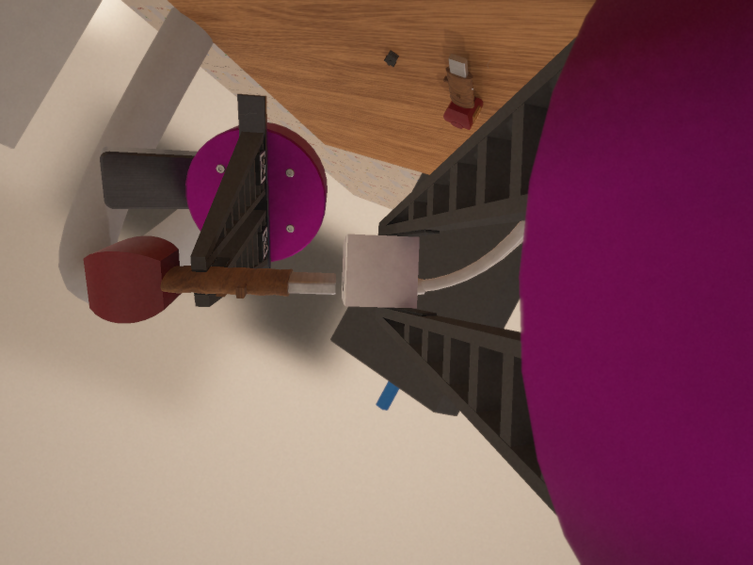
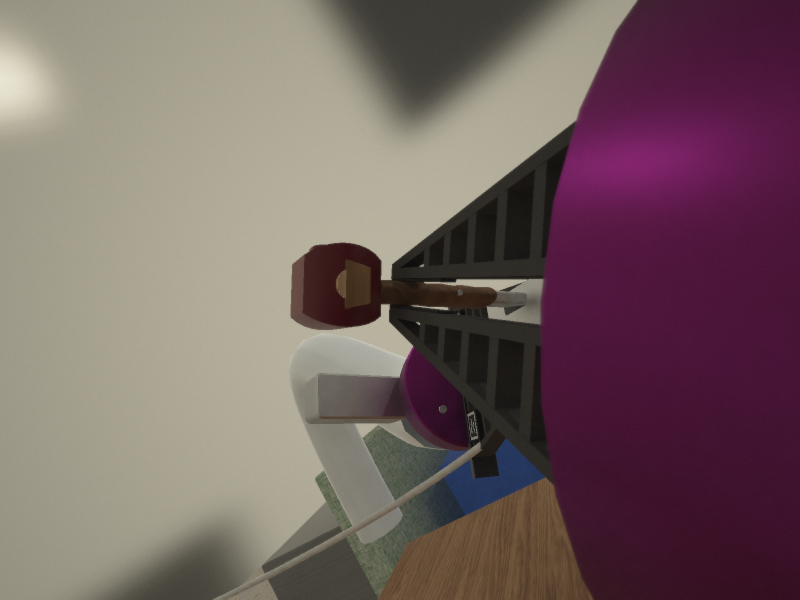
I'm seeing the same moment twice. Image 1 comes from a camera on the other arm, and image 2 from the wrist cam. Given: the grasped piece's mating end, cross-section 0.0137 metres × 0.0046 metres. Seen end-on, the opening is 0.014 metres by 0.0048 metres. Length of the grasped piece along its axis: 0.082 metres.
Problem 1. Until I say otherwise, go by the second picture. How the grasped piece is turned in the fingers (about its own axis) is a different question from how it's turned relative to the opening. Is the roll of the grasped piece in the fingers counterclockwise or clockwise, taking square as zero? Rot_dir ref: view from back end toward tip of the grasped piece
Counterclockwise
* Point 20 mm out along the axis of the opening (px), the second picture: [470, 302]
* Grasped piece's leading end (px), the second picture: [515, 300]
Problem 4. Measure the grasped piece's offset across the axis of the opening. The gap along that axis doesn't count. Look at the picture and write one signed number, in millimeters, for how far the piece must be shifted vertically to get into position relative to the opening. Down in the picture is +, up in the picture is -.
+1.6 mm
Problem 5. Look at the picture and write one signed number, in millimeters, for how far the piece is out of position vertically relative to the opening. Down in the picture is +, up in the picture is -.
-1.6 mm
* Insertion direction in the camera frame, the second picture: [0.91, 0.05, 0.41]
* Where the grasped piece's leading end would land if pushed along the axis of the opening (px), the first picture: [342, 283]
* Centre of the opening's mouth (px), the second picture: [514, 304]
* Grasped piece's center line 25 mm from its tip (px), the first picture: [266, 281]
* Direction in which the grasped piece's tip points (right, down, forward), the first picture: [0.99, 0.03, 0.11]
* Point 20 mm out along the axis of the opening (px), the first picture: [286, 282]
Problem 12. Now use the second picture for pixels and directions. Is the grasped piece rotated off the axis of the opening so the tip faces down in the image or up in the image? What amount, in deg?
0 deg
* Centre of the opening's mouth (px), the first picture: [343, 284]
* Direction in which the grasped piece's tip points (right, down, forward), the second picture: [0.91, 0.05, 0.41]
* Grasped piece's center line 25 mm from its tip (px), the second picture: [458, 296]
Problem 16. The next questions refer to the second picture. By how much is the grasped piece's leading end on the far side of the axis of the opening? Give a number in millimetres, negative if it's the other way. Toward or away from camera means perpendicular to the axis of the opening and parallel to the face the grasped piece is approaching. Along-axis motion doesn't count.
-3.9
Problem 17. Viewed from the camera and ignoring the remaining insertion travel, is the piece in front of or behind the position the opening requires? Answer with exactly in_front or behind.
in_front
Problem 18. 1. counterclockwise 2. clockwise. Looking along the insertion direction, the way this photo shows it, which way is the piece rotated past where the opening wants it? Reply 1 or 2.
2
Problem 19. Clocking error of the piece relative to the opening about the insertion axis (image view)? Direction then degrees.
CW 15 deg
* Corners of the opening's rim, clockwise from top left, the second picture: [503, 304], [524, 292], [527, 304], [505, 316]
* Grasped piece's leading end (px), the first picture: [335, 283]
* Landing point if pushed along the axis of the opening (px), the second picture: [521, 300]
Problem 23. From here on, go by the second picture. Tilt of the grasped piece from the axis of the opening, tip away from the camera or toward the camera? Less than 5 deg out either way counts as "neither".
neither
